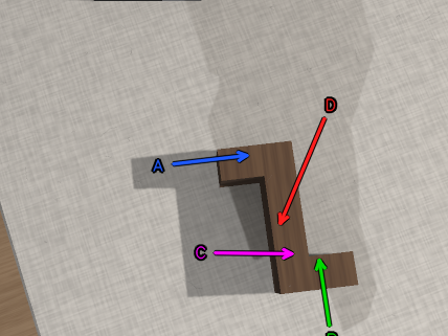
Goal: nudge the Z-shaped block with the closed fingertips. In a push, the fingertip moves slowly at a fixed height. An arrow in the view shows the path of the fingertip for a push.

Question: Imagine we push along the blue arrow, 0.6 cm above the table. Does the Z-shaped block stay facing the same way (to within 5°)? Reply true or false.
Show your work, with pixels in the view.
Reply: The push goes from [173, 163] to [246, 155].
In the view, it goes mostly right.
The center of mass is at [282, 217].
The push's line passes above the center of mass.
Pushing right, above the center of mass, turns it clockwise.
Answer: false
